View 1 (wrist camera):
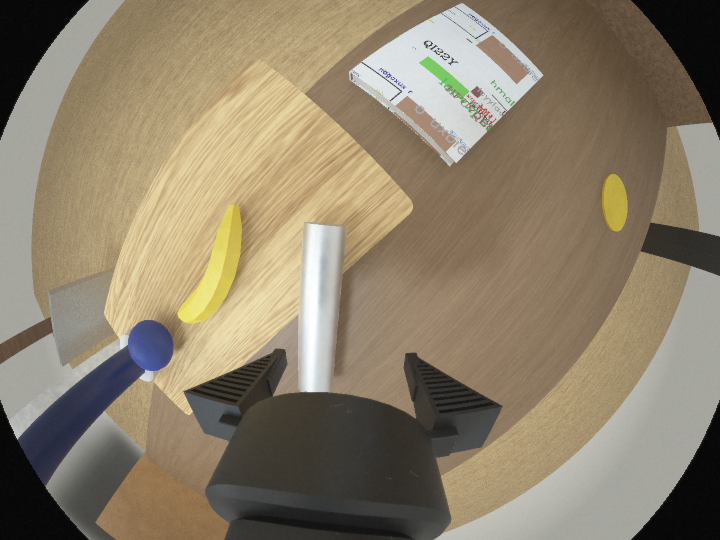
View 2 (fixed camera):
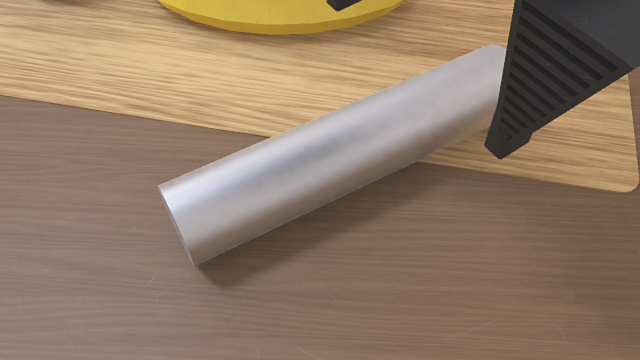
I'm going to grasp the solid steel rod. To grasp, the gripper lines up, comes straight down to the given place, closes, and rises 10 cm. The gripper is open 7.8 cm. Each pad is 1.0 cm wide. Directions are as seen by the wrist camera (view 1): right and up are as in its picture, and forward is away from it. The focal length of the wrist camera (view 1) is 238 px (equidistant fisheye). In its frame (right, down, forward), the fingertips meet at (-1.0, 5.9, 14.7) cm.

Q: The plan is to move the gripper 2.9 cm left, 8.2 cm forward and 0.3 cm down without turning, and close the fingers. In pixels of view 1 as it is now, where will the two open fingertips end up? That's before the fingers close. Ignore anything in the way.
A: (283, 329) and (359, 333)

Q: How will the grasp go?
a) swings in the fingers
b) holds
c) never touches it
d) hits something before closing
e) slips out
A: a

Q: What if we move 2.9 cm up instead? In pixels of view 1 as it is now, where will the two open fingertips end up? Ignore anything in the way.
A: (284, 314) and (405, 317)

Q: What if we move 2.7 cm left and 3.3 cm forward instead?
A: (267, 340) and (362, 346)

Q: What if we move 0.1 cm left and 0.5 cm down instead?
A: (285, 364) and (402, 368)

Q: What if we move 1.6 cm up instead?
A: (285, 334) and (405, 338)
